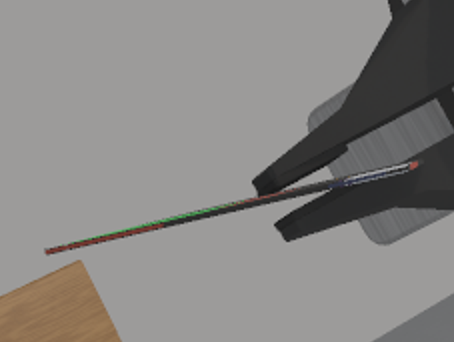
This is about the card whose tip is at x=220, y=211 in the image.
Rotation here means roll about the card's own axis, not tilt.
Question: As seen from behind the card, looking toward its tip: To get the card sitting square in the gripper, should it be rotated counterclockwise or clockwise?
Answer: clockwise
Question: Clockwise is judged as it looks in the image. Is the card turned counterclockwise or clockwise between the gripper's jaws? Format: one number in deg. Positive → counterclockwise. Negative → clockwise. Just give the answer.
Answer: -16.7
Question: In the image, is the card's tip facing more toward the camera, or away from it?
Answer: toward
